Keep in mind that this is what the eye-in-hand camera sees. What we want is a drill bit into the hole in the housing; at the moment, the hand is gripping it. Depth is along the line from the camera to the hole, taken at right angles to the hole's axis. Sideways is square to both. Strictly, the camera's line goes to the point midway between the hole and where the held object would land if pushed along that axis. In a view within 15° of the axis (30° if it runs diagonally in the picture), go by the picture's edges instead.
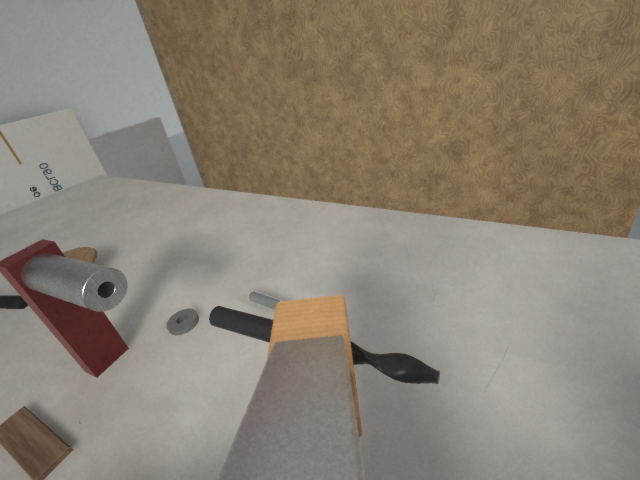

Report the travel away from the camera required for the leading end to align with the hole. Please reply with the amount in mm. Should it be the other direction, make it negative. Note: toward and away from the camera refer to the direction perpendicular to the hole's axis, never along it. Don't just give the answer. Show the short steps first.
Leading end at (215, 315), hole at (106, 289)
Gap along the axis ≈ 71.8 mm
Pushed straight in, it lands at (102, 284)
Its miss has a component of 6.2 px toward the camera
Scale that way ≈ 2.0 px/mm
Offset = 6.2 / 2.0 = 3.1 mm
Answer: +3.1
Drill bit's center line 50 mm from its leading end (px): (336, 349)
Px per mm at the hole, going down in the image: 2.2
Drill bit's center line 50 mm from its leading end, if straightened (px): (336, 349)
